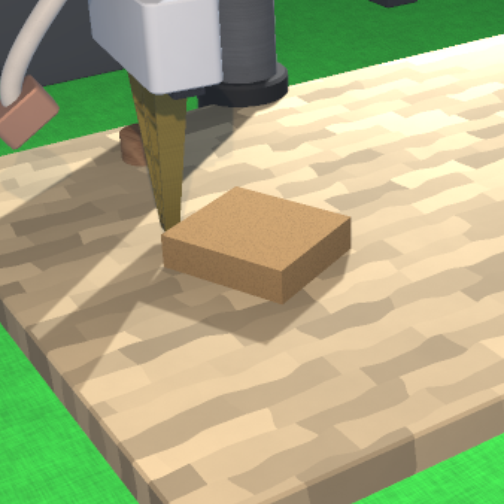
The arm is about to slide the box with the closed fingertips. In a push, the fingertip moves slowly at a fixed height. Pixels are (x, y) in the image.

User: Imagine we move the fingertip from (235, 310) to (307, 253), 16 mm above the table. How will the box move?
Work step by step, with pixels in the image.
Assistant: In the image, it goes mostly right.
The center of mass is at (257, 241).
The push's line passes below the center of mass.
Pushing right, below the center of mass, turns it counterclockwise.
Answer: It slides, and turns counterclockwise by about 35° (seen from above).
